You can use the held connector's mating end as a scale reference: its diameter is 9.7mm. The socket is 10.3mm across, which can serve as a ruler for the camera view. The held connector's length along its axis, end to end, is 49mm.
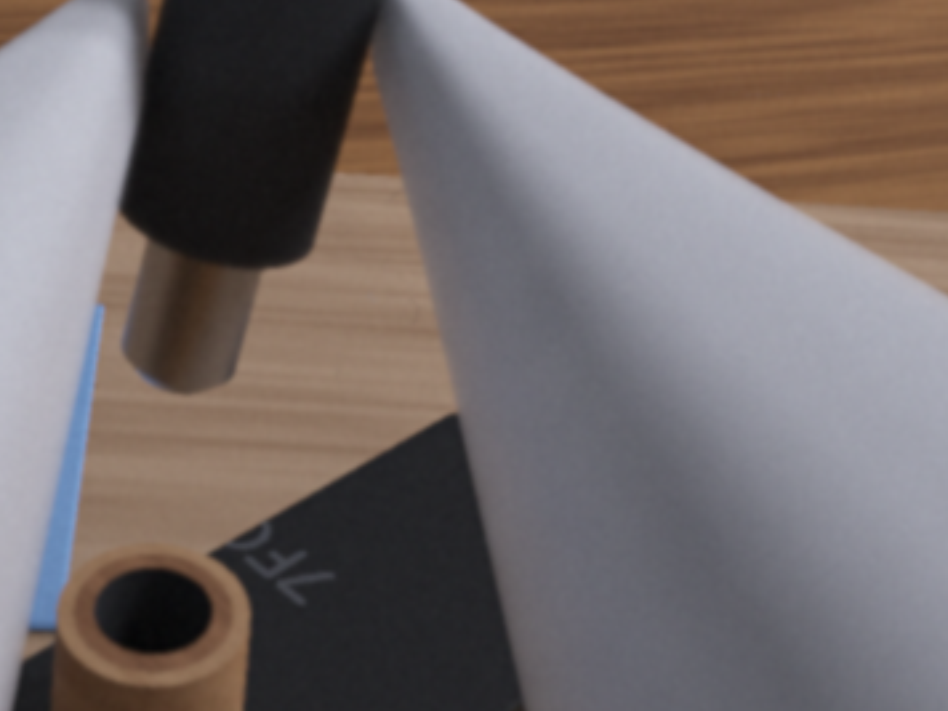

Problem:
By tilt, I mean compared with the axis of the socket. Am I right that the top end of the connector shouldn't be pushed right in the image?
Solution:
Yes
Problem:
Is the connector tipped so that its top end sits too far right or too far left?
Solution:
right
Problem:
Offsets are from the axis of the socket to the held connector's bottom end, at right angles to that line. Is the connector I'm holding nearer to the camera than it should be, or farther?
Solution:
It's nearer than it should be.
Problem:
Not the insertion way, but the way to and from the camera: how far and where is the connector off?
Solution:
0.6 mm too close to the camera
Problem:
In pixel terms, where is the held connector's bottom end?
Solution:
[174, 369]
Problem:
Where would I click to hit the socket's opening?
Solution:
[153, 609]
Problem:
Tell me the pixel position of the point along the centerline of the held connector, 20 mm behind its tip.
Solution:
[233, 145]
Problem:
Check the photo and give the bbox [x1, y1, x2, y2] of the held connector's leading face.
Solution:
[134, 345, 214, 394]
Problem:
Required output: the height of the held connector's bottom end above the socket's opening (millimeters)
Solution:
23.2
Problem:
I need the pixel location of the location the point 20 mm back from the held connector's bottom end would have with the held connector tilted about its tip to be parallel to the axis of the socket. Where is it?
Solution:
[190, 139]
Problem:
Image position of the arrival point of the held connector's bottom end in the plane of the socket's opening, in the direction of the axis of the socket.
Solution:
[157, 615]
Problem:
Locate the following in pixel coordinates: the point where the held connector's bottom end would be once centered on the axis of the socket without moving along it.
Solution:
[170, 364]
